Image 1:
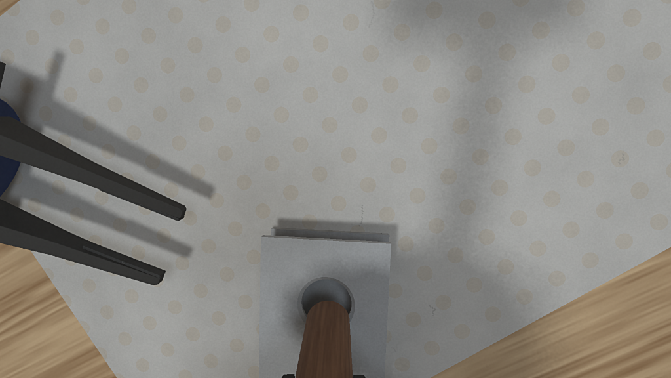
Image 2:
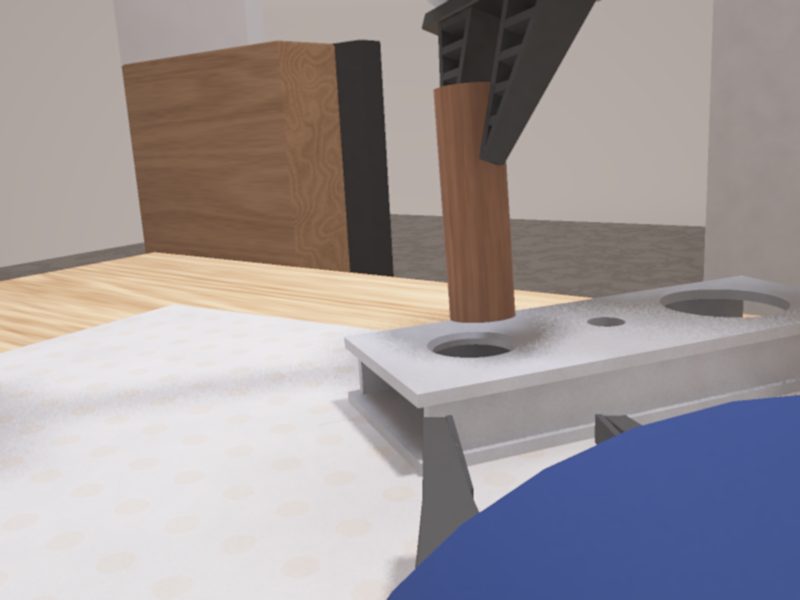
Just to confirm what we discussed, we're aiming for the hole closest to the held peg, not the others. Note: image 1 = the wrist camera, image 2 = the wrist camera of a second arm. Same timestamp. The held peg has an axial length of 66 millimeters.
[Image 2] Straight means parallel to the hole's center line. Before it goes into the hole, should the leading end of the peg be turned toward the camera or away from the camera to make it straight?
away

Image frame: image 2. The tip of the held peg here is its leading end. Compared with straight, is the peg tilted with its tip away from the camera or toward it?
It's tilted with its tip toward the camera.

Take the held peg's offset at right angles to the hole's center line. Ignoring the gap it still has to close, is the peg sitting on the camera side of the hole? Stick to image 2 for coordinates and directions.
No

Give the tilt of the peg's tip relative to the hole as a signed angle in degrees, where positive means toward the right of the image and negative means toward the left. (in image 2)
+2°

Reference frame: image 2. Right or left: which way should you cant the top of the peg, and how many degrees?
Right, 2 degrees

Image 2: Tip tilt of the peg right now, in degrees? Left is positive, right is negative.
-2°

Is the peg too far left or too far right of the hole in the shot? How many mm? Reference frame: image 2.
Right, 3.1 mm

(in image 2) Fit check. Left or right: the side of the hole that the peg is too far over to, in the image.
Right

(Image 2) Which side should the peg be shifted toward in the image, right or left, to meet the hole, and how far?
Left, 3.1 mm
